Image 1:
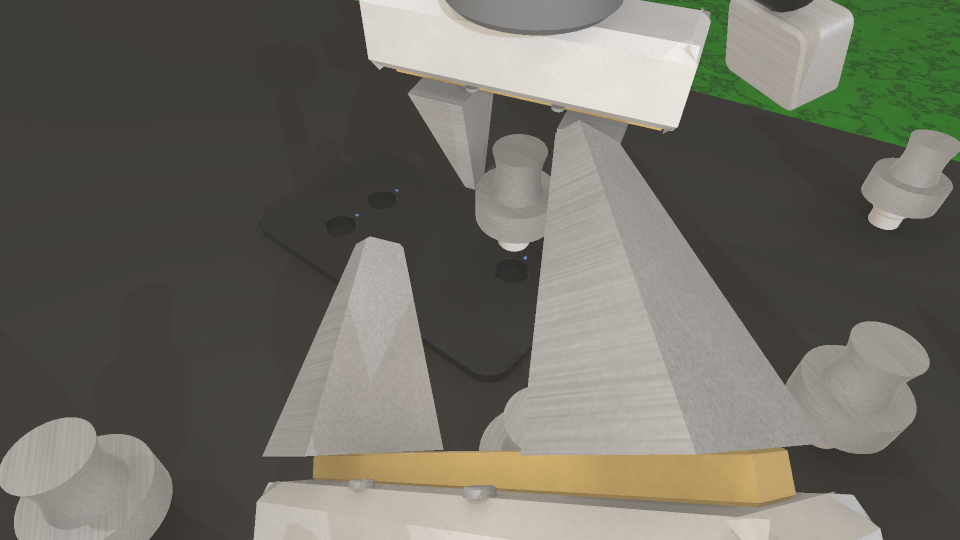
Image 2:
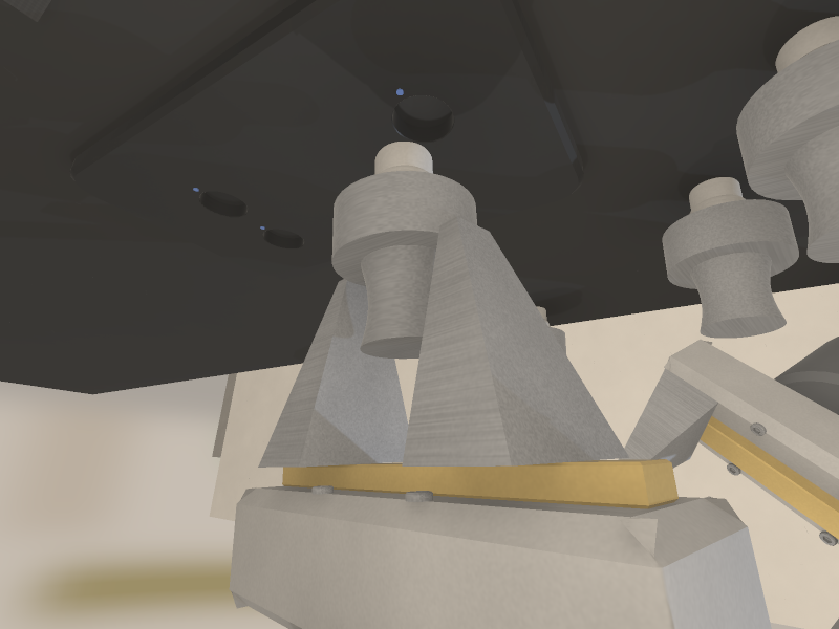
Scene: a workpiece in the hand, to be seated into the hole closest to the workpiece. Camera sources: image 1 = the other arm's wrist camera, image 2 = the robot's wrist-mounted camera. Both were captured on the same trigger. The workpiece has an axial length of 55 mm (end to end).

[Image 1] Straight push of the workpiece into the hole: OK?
Not yet. Tilt the workpiece's tail end 5° away from the viewer, pivoting on its tip. Move the workpiece 5.1 mm toward the viewer. Then push it straight in.
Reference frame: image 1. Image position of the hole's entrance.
[511, 270]
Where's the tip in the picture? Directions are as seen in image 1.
[513, 240]
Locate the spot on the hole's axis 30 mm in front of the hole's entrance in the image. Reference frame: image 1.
[514, 225]
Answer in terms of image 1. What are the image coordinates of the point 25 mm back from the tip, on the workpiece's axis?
[516, 203]
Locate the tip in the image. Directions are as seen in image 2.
[403, 159]
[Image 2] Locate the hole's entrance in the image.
[422, 120]
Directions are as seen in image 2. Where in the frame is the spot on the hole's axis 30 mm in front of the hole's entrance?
[417, 205]
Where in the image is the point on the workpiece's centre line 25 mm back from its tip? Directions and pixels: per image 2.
[405, 238]
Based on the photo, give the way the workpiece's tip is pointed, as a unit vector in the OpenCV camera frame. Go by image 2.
[-0.03, -0.95, 0.30]
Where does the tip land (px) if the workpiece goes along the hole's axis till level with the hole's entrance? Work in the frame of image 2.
[407, 114]
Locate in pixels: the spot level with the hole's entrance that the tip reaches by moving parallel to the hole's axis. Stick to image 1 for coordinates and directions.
[511, 263]
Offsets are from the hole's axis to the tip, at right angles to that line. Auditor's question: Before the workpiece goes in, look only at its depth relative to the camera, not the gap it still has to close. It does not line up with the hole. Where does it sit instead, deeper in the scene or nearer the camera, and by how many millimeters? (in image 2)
Nearer the camera, 1.7 mm
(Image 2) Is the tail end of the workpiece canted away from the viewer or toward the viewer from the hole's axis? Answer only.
away
